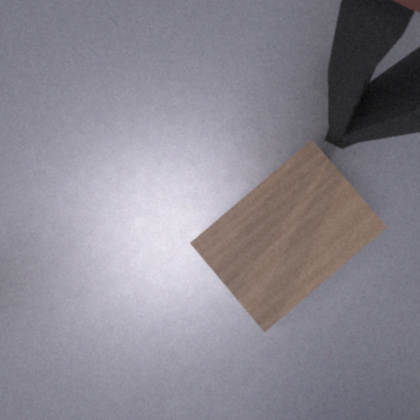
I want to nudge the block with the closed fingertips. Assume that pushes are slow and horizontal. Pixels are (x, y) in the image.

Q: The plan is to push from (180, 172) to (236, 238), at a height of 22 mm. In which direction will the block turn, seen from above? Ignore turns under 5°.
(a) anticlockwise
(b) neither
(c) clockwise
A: a
